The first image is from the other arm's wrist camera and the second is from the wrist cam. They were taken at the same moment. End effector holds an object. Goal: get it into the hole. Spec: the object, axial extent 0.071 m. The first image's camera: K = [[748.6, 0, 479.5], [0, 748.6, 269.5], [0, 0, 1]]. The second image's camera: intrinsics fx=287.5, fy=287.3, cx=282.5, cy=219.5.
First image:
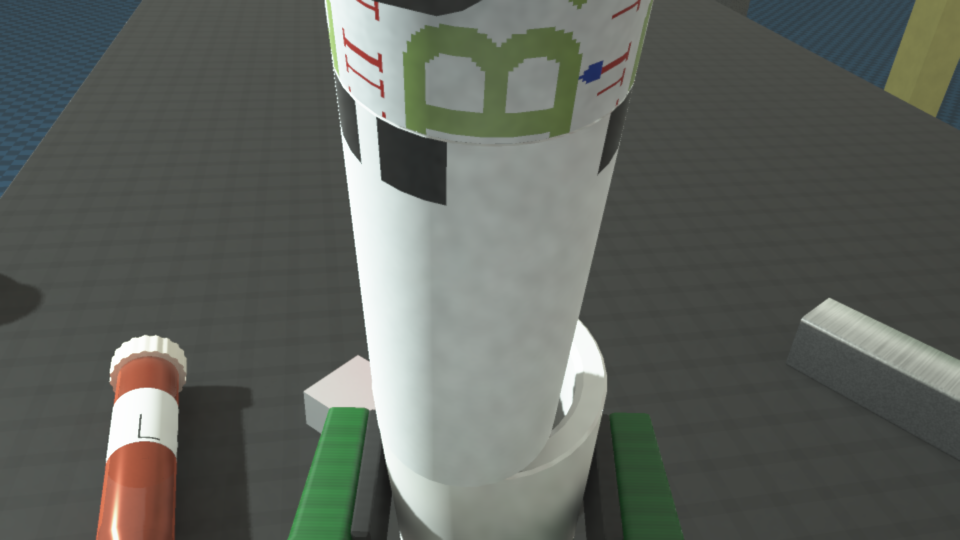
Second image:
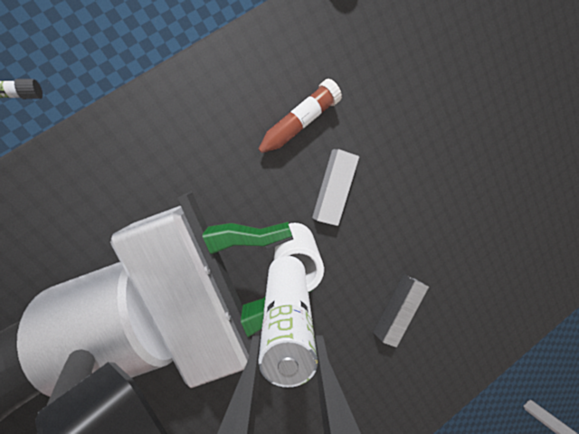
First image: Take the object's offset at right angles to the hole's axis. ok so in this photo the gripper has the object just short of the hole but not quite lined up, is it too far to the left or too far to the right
too far to the left
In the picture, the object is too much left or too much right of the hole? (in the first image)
Too much left
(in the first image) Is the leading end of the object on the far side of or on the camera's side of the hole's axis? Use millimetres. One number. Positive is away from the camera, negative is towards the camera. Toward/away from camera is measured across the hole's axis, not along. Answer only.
-6
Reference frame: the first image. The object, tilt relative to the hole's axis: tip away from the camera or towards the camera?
Away
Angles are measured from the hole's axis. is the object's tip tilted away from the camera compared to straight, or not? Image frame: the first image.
yes
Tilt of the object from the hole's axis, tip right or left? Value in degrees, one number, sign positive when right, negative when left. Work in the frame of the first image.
-2
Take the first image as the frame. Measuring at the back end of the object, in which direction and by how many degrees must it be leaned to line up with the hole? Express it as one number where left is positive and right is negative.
+2°
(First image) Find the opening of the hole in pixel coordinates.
(489, 370)
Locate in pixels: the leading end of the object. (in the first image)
(466, 404)
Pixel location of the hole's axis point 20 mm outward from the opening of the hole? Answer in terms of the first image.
(491, 262)
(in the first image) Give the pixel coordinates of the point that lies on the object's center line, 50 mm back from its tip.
(486, 23)
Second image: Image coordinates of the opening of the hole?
(298, 271)
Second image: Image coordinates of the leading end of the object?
(286, 272)
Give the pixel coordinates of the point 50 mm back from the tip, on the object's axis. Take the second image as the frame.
(287, 327)
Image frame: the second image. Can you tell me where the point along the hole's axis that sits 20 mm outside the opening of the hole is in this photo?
(300, 286)
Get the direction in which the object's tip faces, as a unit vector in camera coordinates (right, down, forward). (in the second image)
[0.01, -0.29, 0.96]
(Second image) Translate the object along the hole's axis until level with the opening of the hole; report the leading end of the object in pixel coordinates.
(286, 270)
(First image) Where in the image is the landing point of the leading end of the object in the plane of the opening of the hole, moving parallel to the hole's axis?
(466, 415)
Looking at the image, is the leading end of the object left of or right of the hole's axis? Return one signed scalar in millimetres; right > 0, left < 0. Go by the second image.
-7
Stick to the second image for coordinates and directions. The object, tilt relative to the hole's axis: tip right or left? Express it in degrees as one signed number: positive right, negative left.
1
